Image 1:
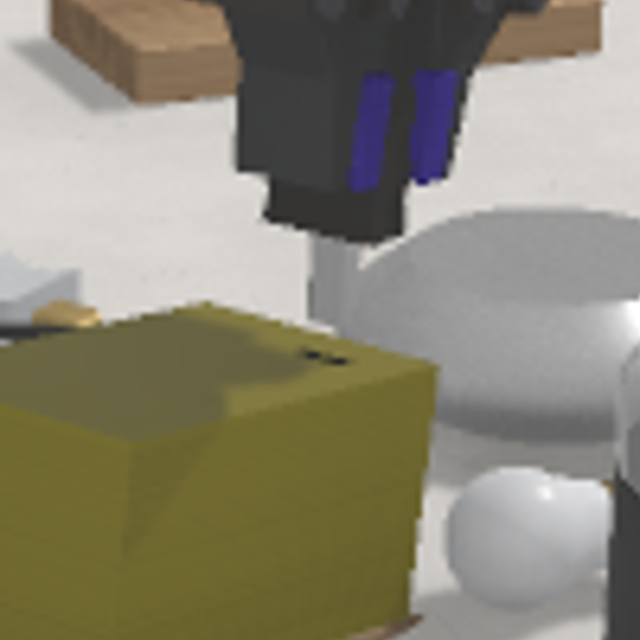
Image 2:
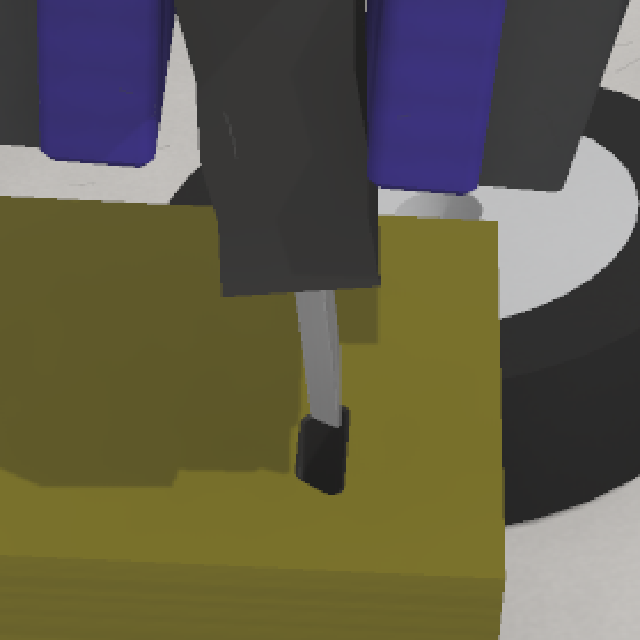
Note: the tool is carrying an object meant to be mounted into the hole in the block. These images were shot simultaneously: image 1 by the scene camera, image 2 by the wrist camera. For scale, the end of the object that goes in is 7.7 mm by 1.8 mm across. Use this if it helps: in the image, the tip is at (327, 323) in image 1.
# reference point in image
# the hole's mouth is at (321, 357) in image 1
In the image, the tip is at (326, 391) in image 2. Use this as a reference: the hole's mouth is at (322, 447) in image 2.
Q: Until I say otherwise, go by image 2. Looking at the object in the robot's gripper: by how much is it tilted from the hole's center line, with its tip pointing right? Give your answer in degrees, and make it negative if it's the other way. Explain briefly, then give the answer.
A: Tip at (326, 391)
20 mm back along its center line: (290, 97)
If it were straight, that would be at (331, 95)
The difference has a component of 40.1 px left
At about 18.46 px/mm, that's 40.1 / 18.46 = 2.2 mm
Its back end leans asin(2.2 / 20) = 6° that way, so its tip points right
Answer: +6
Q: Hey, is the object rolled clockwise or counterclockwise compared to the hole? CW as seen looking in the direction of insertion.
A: Counterclockwise
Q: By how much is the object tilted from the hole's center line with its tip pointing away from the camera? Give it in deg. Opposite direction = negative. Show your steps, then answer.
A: If it were straight, the object would be seen about 53° from end-on
It's seen about 53° from end-on
Its back end leans 53 - 53 = 0°
Answer: 0
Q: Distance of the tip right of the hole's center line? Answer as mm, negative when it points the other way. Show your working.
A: Tip at (326, 391), hole at (322, 447)
Gap along the axis ≈ 4.6 mm
Pushed straight in, it lands at (325, 449)
Its miss has a component of 2.9 px right
Scale that way ≈ 15.85 px/mm
Offset = 2.9 / 15.85 = 0.2 mm
Answer: +0.2
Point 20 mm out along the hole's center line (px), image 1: (339, 209)
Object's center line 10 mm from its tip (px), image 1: (332, 251)
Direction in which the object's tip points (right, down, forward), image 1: [-0.03, 0.91, 0.41]
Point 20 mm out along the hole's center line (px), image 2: (326, 168)
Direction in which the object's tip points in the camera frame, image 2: [0.06, 0.73, 0.68]
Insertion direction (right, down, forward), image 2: [-0.05, 0.74, 0.68]
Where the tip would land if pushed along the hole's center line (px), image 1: (323, 357)
